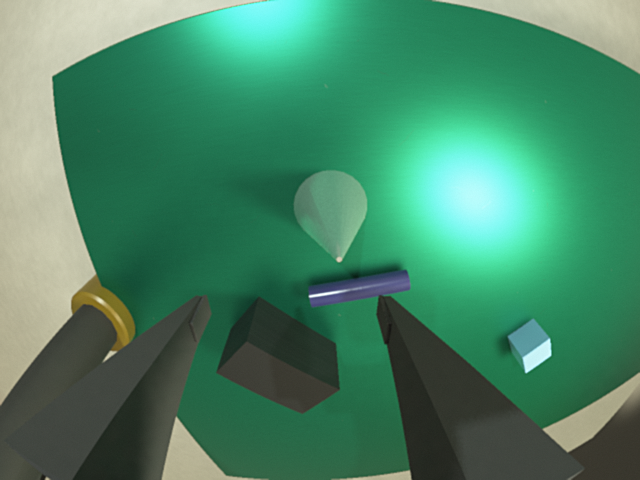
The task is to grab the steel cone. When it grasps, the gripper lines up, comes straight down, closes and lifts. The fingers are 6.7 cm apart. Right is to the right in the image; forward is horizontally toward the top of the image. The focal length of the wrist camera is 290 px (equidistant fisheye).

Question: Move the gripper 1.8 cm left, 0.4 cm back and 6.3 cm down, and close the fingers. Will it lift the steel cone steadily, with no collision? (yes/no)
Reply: no

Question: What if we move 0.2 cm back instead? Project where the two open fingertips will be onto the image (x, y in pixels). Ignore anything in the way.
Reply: (210, 308) and (376, 309)

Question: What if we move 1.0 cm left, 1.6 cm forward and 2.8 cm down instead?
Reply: (202, 239) and (347, 237)
